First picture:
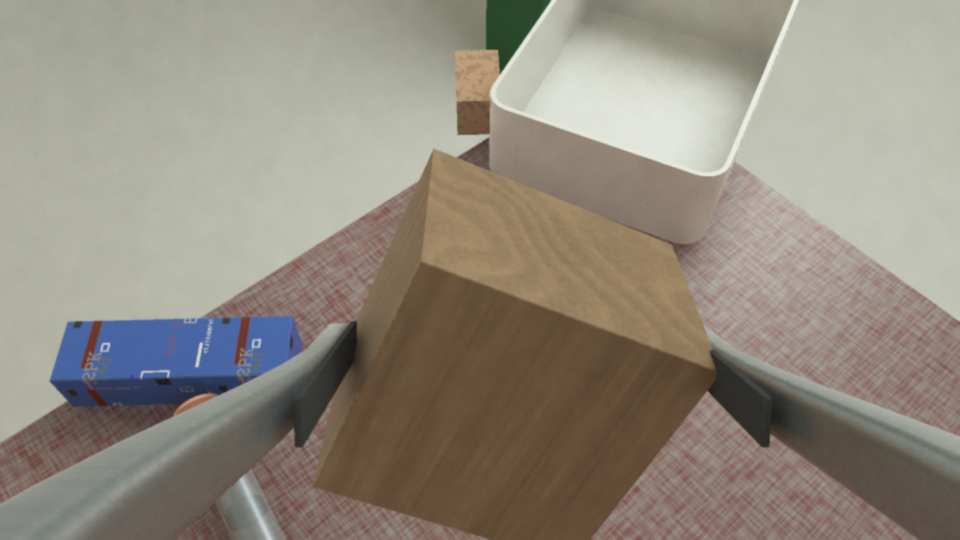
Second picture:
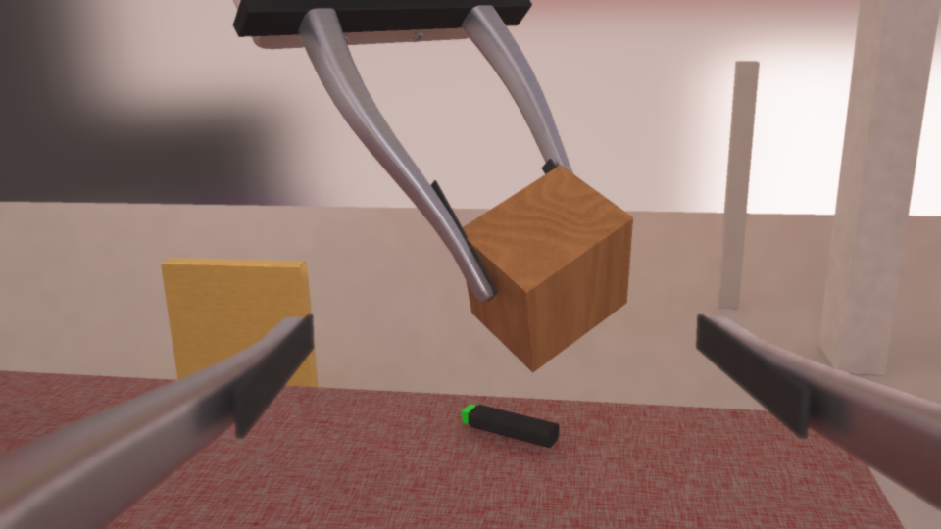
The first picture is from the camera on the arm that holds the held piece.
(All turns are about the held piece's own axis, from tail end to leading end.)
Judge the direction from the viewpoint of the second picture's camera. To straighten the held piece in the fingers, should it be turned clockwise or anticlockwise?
Clockwise

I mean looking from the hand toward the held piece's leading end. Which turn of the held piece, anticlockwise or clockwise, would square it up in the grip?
Anticlockwise

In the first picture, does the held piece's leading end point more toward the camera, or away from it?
Away
